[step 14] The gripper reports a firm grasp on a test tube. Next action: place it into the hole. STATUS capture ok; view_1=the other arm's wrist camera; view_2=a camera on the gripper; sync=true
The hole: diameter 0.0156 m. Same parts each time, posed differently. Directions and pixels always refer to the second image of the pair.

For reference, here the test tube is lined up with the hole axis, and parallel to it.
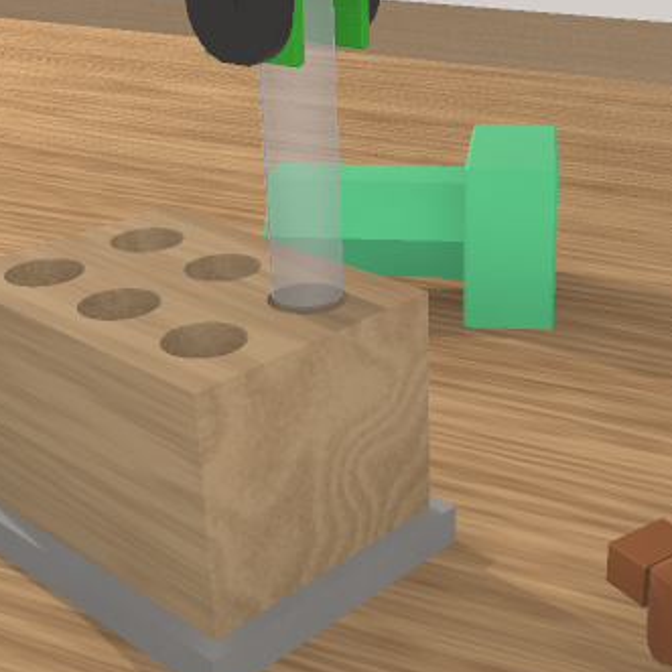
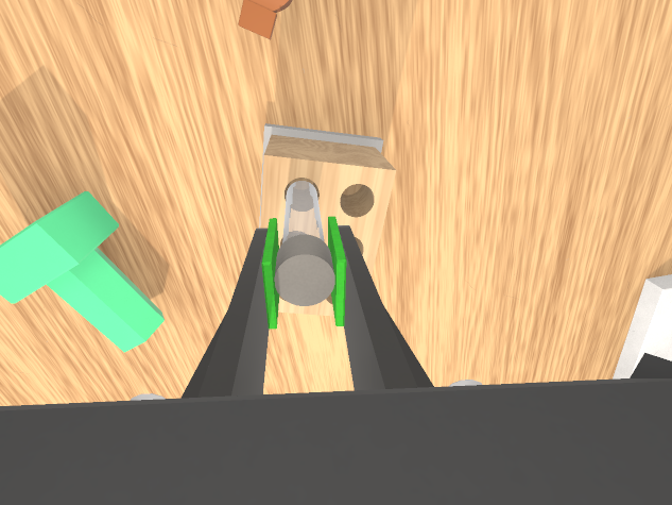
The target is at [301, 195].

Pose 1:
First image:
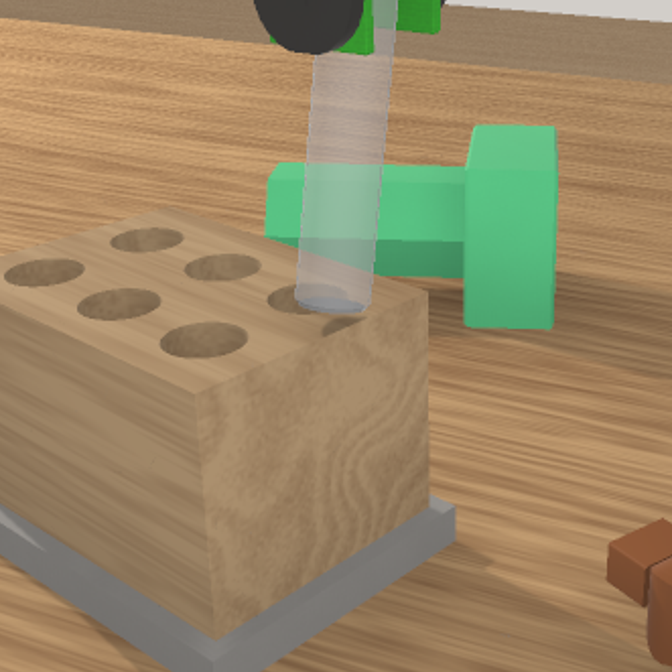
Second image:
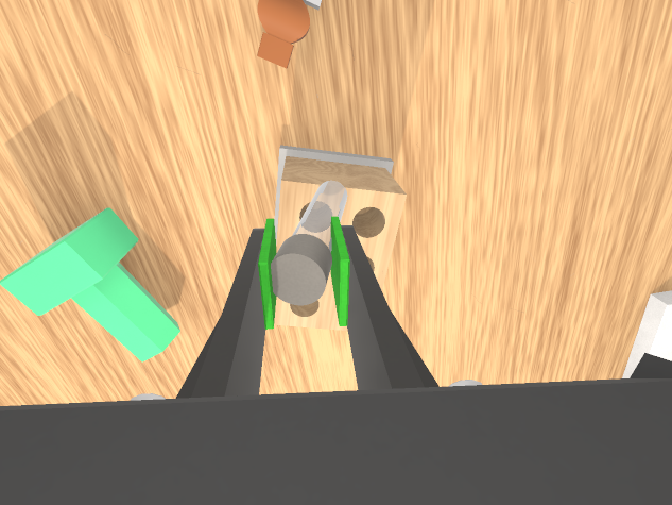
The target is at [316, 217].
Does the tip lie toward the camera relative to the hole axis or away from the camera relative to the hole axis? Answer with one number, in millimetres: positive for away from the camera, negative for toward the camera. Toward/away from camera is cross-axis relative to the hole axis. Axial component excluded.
-10
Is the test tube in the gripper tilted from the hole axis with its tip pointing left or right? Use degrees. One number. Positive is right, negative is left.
12

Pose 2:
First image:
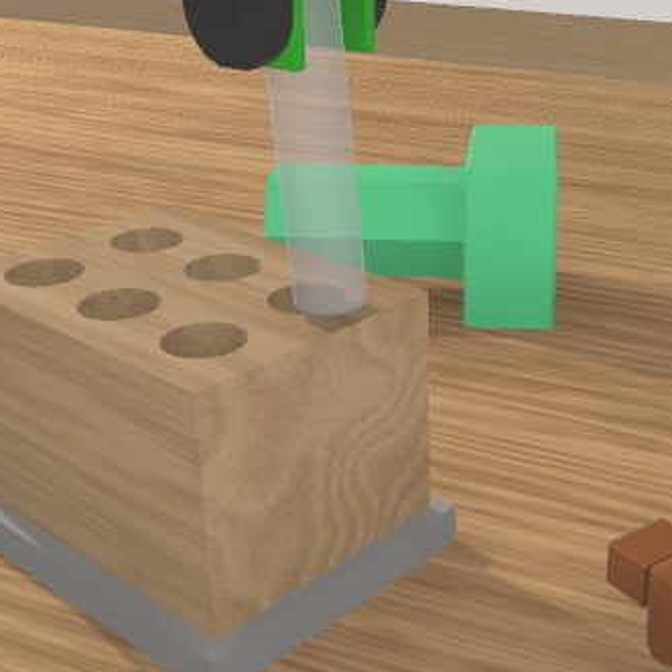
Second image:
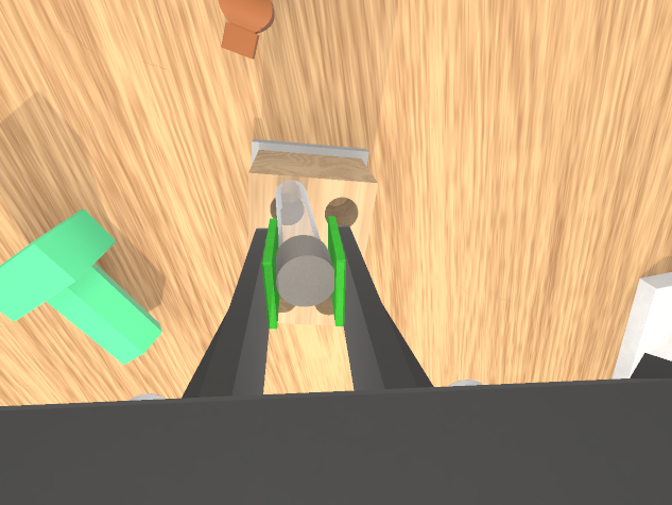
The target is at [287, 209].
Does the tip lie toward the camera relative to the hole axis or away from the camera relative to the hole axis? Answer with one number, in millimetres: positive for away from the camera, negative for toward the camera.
-8
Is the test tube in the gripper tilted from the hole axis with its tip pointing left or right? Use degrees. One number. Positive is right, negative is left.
-4

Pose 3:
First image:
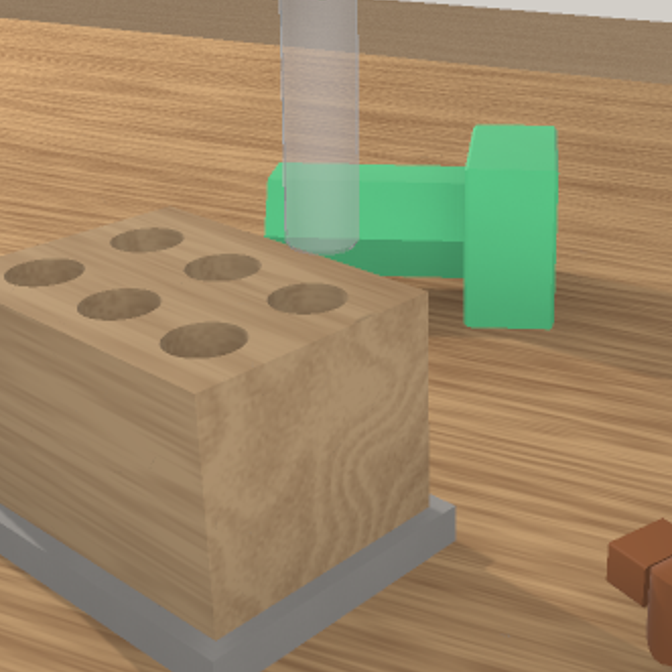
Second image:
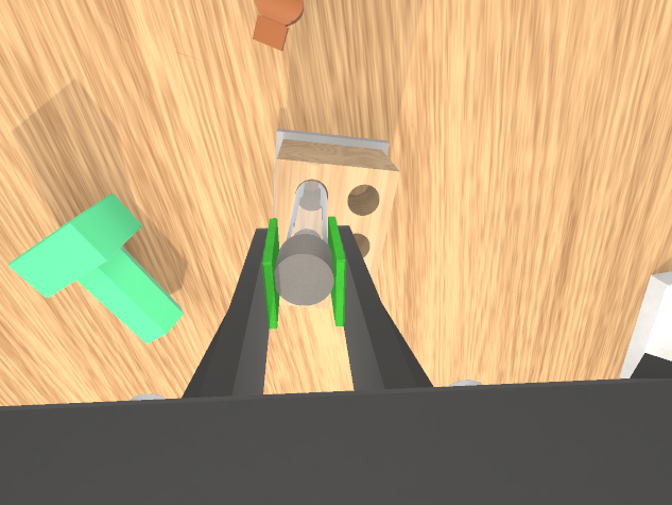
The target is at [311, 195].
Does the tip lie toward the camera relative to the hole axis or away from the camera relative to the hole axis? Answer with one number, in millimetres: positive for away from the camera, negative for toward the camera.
-4
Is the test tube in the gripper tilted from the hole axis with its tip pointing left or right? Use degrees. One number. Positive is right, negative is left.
2

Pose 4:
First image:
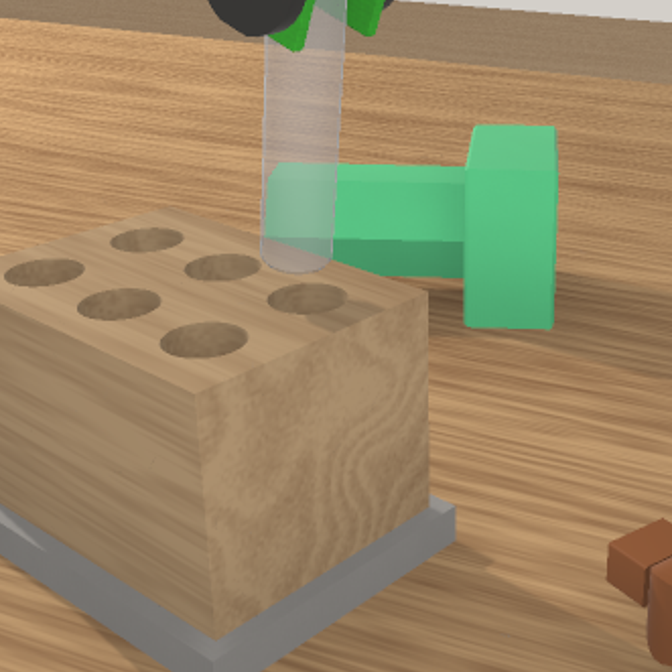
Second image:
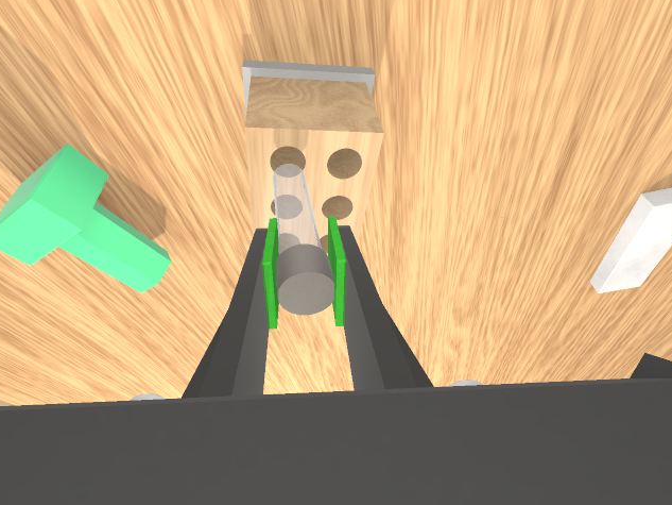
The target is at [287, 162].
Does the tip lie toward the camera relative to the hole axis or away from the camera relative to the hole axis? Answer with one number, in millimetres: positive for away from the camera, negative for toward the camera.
2
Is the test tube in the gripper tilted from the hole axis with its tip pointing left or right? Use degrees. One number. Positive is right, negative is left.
-3
